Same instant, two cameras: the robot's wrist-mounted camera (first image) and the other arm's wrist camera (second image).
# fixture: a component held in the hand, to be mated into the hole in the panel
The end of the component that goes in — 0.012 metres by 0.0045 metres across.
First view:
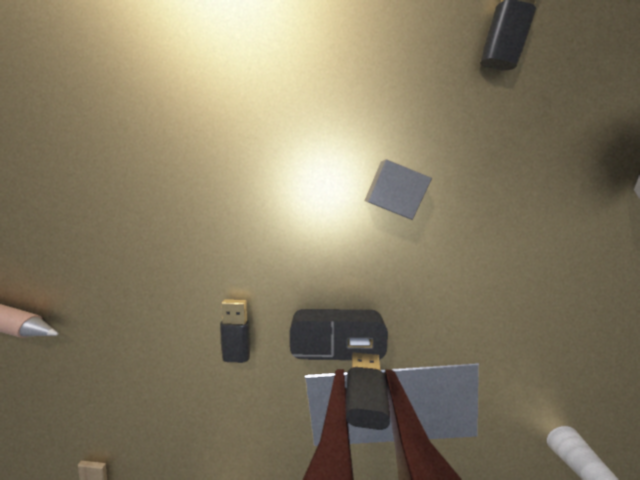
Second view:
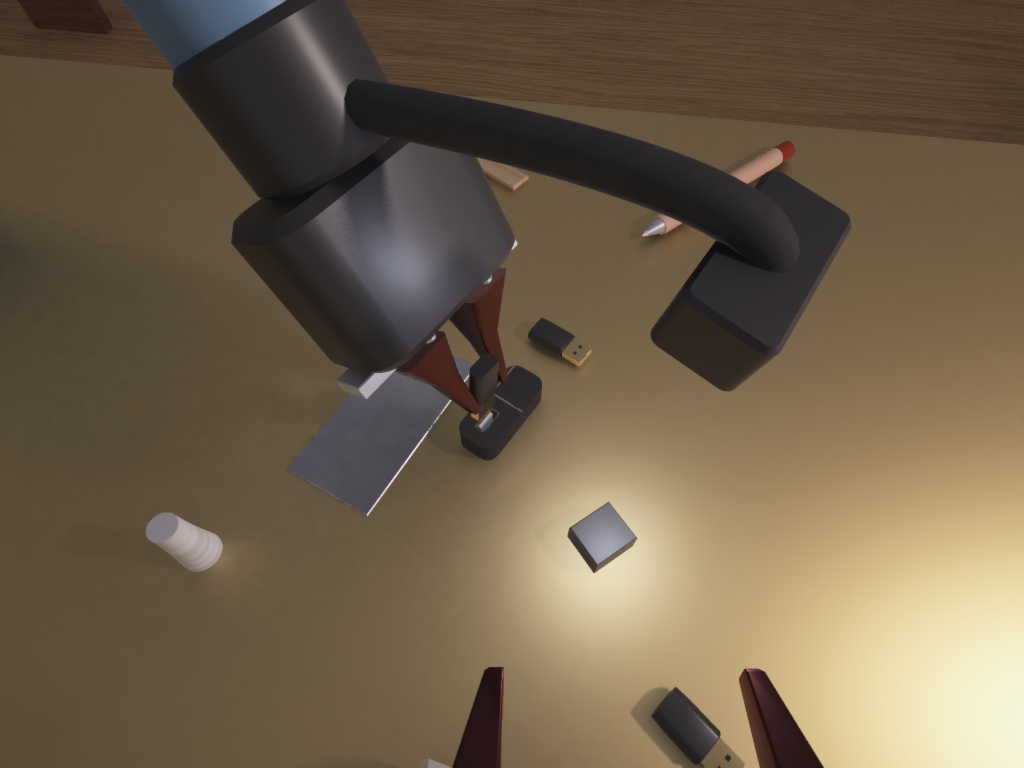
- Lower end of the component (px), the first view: (365, 357)
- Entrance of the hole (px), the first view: (360, 343)
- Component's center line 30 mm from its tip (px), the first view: (367, 410)
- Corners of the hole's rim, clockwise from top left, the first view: (347, 338), (372, 338), (372, 347), (347, 347)
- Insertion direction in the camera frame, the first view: [0.03, -0.20, 0.98]
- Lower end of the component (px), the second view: (482, 410)
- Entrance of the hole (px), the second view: (486, 419)
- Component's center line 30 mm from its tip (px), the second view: (483, 370)
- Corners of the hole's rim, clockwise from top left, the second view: (490, 408), (498, 413), (483, 431), (474, 426)
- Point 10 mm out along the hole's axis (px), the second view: (485, 409)
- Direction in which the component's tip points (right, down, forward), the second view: [-0.08, 0.60, 0.79]
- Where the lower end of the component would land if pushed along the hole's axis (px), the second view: (483, 420)
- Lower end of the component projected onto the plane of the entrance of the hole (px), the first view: (362, 345)

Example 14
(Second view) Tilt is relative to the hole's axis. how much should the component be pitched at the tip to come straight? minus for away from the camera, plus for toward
-5°

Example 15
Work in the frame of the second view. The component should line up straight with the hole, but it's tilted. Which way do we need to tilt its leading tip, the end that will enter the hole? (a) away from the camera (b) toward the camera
a

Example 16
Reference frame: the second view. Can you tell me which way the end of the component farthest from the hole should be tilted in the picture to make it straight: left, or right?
Left

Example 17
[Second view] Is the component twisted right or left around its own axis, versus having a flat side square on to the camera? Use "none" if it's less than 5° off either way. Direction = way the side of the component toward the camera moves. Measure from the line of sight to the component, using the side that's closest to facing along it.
Left

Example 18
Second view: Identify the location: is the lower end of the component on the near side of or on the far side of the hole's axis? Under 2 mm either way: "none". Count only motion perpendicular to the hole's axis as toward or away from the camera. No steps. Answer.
none

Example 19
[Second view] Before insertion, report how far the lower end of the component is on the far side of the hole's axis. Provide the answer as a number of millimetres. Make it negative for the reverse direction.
0.0
